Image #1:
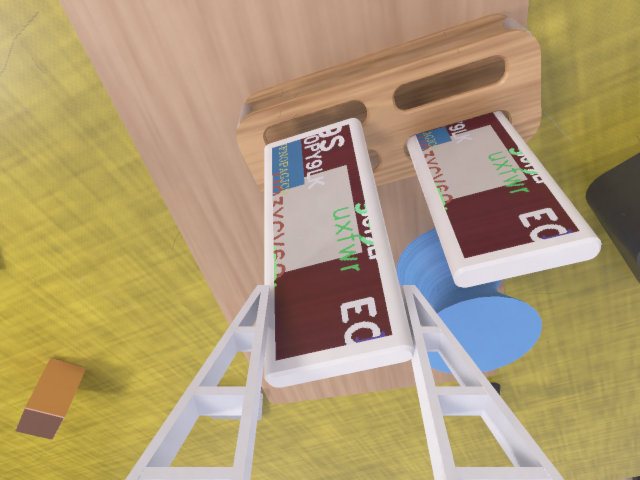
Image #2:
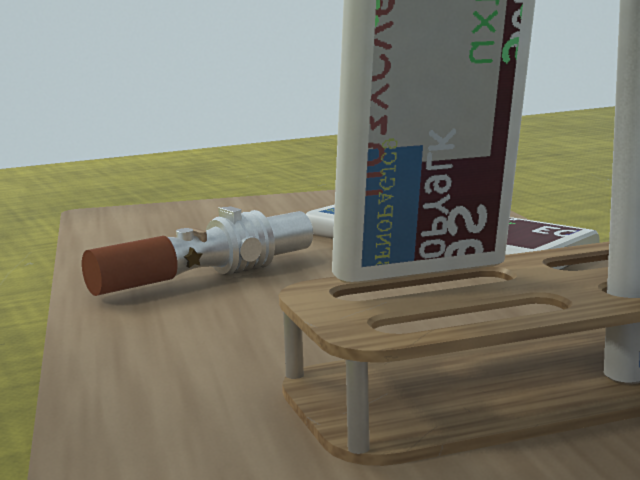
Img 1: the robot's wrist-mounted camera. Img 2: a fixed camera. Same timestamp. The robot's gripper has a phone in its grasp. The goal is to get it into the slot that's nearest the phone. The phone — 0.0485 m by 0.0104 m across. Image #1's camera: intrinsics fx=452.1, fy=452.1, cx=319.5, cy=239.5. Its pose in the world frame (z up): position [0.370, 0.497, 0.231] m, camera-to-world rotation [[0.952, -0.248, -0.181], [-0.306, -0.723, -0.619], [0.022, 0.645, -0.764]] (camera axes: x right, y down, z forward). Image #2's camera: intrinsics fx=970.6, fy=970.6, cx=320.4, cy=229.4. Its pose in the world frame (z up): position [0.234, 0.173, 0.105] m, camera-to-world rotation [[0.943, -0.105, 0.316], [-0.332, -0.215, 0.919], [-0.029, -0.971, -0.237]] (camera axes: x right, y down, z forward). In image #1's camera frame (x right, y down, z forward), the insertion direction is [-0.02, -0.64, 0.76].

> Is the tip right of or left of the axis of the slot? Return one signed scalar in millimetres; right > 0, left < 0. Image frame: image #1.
-2
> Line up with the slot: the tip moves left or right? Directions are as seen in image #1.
Right
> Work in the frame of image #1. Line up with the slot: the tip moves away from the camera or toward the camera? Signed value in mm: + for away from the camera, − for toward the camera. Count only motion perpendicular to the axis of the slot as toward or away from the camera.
-3
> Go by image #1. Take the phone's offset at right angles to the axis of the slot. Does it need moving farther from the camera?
No.
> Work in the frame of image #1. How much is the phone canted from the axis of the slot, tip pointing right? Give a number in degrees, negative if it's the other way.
-3
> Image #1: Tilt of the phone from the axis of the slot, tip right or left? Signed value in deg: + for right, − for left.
-3
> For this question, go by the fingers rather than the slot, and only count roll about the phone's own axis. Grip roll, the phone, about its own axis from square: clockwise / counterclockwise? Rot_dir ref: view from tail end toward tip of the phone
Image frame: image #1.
Counterclockwise
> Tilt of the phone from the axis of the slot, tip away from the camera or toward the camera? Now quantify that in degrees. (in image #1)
Toward, 9°
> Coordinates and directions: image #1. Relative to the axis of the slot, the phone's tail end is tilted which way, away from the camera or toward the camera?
Away
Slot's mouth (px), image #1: (315, 127)
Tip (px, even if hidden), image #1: (312, 138)
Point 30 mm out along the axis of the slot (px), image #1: (316, 158)
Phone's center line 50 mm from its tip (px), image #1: (320, 212)
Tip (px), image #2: (419, 268)
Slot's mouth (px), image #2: (424, 282)
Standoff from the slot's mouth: 5 mm
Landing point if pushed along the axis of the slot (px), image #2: (419, 286)
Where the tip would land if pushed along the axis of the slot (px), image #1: (312, 133)
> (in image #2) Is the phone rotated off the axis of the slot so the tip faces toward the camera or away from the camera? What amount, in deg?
Away, 9°
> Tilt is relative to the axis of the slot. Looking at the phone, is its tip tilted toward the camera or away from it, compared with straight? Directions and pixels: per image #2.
away
